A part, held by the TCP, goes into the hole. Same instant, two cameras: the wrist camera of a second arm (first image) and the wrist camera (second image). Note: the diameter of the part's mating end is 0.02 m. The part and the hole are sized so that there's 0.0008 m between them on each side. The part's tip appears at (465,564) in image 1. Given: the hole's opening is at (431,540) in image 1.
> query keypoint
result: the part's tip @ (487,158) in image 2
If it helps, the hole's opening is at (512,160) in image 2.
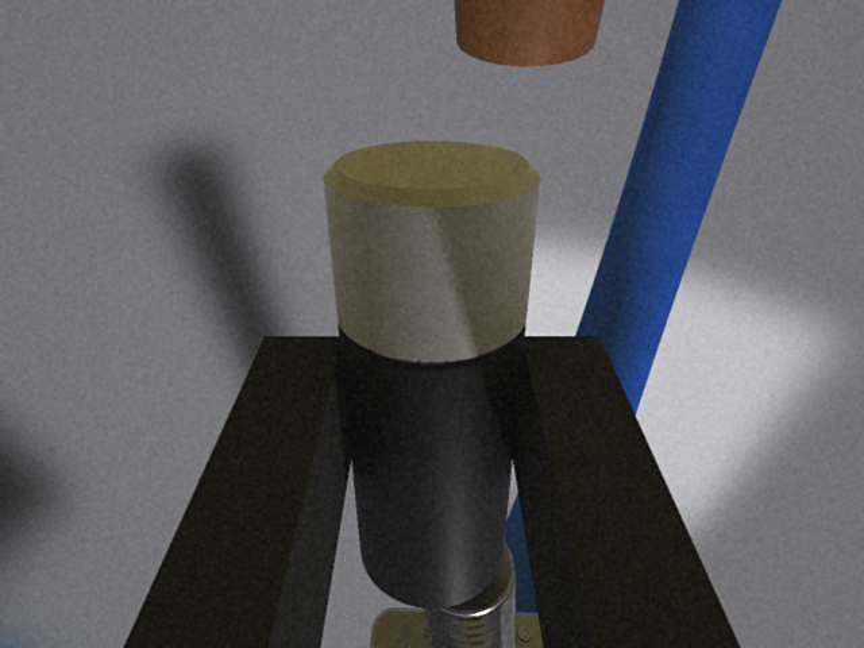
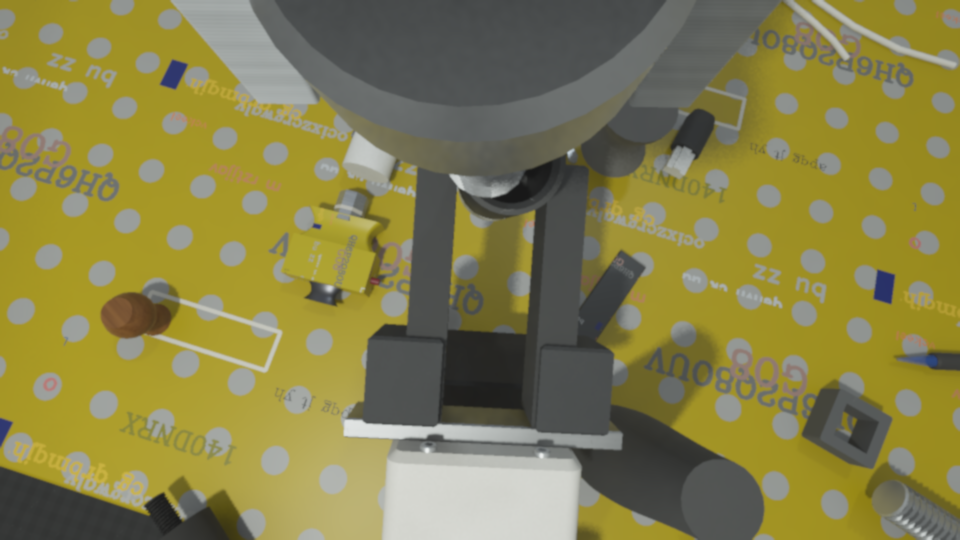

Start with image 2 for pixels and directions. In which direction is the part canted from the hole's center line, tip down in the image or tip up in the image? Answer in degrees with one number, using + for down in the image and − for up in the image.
6

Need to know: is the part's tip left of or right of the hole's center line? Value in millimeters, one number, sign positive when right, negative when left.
-6.8

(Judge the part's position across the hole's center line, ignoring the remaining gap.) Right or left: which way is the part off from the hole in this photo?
It's off to the left.

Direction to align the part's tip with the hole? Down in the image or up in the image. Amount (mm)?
up, 0.4 mm
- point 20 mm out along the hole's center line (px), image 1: (431,603)
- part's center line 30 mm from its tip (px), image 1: (471,637)
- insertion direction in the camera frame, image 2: [-0.05, -0.08, 1.00]
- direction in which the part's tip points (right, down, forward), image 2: [0.03, 0.02, 1.00]
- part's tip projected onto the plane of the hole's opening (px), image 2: (485,162)
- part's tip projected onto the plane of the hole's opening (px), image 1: (466,544)

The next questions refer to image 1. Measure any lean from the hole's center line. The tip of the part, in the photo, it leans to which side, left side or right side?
left

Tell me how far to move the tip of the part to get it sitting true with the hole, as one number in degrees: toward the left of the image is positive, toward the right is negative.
-4°
